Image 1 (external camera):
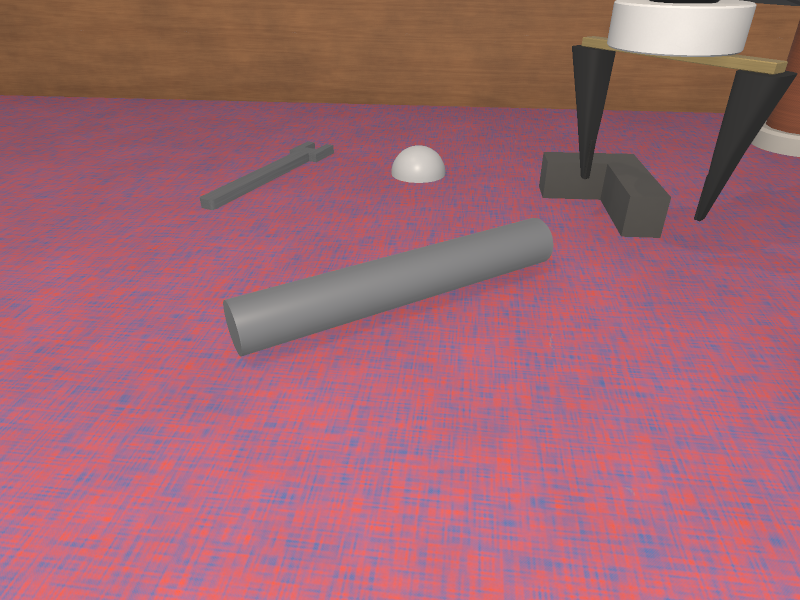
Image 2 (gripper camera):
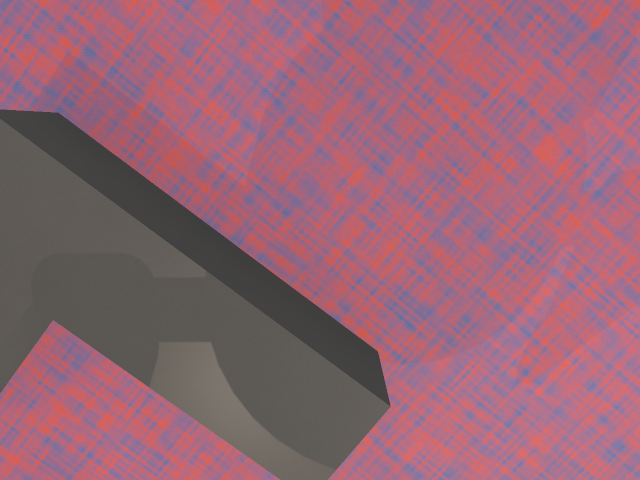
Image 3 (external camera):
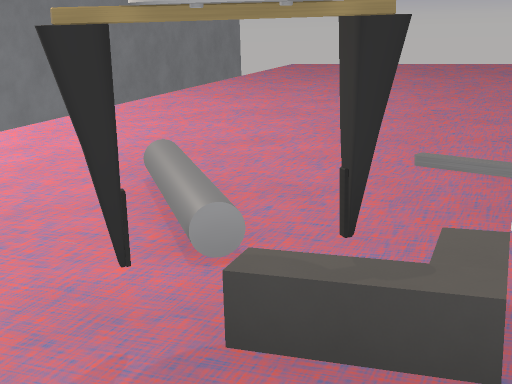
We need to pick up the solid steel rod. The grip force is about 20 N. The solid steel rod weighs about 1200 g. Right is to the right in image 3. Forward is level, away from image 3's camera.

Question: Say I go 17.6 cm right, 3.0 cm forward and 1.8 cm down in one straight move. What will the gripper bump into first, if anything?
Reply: The L-shaped block
